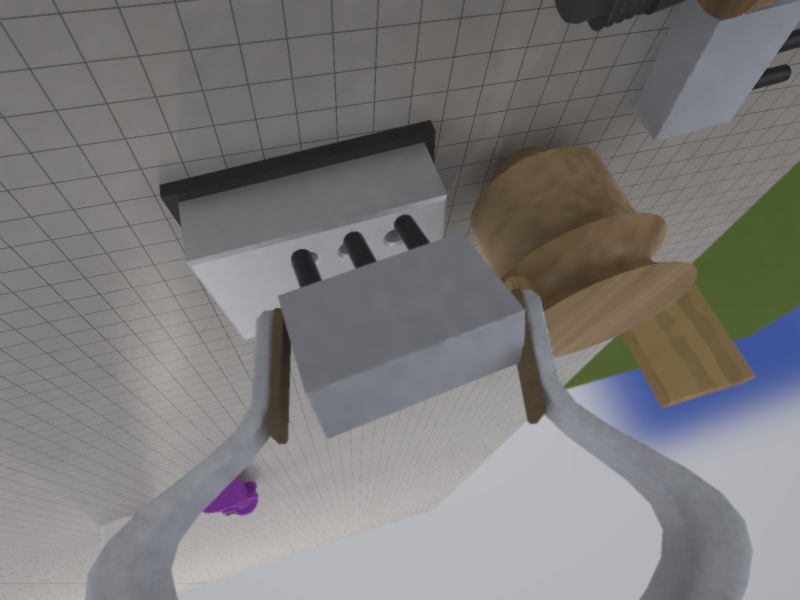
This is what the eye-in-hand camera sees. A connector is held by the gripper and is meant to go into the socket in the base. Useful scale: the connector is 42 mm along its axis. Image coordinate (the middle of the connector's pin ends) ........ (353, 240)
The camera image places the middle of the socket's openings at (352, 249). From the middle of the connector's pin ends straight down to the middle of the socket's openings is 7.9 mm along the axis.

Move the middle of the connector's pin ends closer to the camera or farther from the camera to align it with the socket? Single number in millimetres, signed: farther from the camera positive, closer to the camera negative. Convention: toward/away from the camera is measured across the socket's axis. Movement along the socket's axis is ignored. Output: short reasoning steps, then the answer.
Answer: Leading end at (353, 240), socket at (352, 249)
Gap along the axis ≈ 7.9 mm
Pushed straight in, it lands at (344, 213)
Its miss has a component of 36.6 px closer to the camera
Scale that way ≈ 2.42 px/mm
Offset = 36.6 / 2.42 = 15.1 mm
Final answer: 15.1
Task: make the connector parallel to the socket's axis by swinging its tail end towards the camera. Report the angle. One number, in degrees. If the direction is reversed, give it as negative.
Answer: -20
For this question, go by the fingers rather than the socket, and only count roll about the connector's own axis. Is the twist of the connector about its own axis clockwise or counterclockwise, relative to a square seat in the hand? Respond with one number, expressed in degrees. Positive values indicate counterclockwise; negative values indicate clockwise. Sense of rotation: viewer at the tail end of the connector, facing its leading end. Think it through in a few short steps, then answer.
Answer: Across its leading end, its midline runs from (291, 261) to (412, 220)
Square in the fingers, that would run from (290, 256) to (412, 225)
So it's rolled about 5° counterclockwise
Final answer: 5
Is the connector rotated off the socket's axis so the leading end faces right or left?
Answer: left
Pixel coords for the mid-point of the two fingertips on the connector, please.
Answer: (398, 306)
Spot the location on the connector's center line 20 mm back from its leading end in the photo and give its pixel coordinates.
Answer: (382, 295)
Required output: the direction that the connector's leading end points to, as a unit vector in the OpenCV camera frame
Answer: [-0.34, -0.62, 0.71]
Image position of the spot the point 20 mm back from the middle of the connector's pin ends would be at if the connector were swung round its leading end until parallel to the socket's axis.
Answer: (377, 318)
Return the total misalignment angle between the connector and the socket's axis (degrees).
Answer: 21
